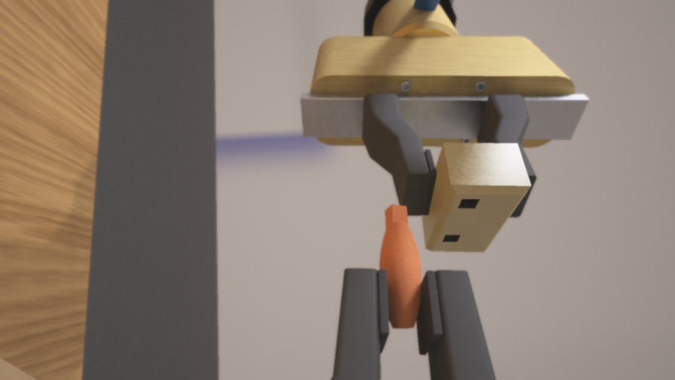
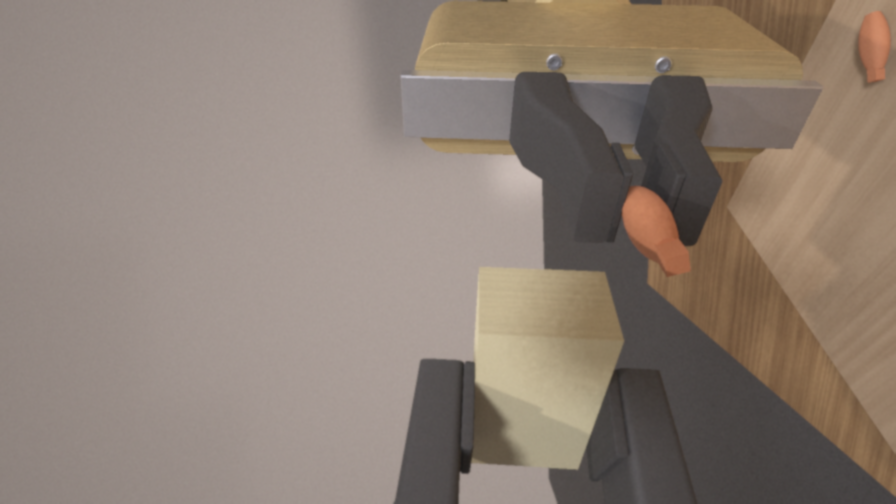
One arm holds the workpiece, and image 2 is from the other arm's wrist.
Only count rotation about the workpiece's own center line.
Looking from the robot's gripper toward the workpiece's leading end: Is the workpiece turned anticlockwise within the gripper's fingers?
no
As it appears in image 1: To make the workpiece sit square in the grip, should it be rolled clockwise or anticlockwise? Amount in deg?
20° anticlockwise
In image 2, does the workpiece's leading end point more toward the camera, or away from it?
toward
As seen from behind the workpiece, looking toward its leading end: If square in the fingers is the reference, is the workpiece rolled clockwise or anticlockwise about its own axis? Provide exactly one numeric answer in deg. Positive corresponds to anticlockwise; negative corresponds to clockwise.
-20
